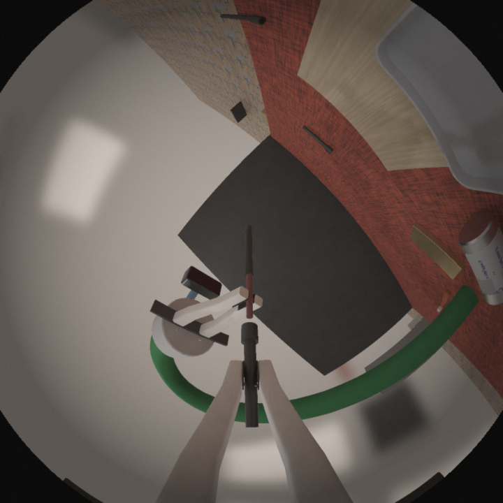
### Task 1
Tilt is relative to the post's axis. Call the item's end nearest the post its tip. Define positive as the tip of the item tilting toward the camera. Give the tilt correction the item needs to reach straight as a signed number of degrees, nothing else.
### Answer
2
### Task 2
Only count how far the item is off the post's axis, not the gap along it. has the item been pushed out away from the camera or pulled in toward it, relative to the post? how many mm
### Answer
pushed out away from the camera, 4.2 mm
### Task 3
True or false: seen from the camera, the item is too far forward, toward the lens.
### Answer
False
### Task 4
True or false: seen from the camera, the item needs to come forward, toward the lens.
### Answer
True
